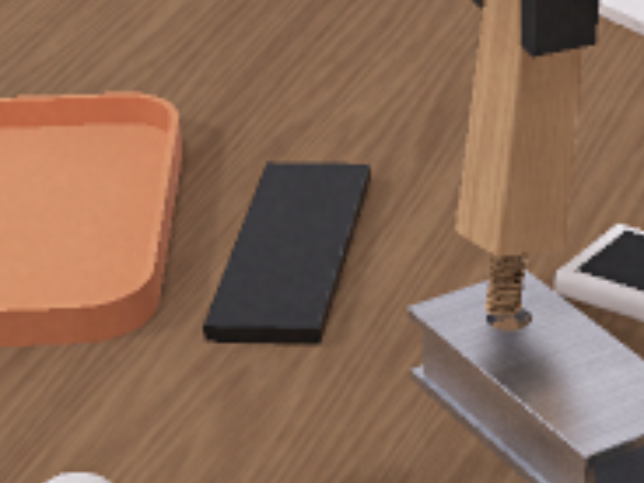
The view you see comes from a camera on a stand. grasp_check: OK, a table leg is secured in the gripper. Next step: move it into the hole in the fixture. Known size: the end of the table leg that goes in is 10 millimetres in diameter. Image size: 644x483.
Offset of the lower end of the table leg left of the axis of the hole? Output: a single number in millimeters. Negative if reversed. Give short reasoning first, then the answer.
Bottom at x=502, y=311, hole at x=509, y=318
Gap along the axis ≈ 1.3 mm
Pushed straight in, it lands at x=502, y=315
Its miss has a component of 6.5 px left
Scale that way ≈ 3.66 px/mm
Offset = 6.5 / 3.66 = 1.8 mm
Answer: 1.8
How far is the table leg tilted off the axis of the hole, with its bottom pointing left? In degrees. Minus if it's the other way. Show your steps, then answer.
Bottom at x=502, y=311
50 mm back along its center line: x=521, y=131
If it were straight, that would be at x=497, y=143
The difference has a component of 25.0 px right
At about 3.83 px/mm, that's 25.0 / 3.83 = 6.5 mm
Its top leans asin(6.5 / 50) = 7° that way, so its bottom points left
Answer: 7
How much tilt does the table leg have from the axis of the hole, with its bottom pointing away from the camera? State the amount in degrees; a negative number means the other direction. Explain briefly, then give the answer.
If it were straight, the table leg would be seen about 59° from end-on
It's seen about 70° from end-on
Its top leans 70 - 59 = 11° farther from the camera, so its bottom points closer to the camera
Answer: -11
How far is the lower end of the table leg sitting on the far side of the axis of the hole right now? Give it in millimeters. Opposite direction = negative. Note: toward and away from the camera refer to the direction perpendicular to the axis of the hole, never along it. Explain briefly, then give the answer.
Bottom at x=502, y=311, hole at x=509, y=318
Gap along the axis ≈ 1.3 mm
Pushed straight in, it lands at x=502, y=315
Its miss has a component of 3.4 px farther from the camera
Scale that way ≈ 1.89 px/mm
Offset = 3.4 / 1.89 = 1.8 mm
Answer: 1.8
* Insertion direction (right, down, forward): [0.02, 0.78, 0.62]
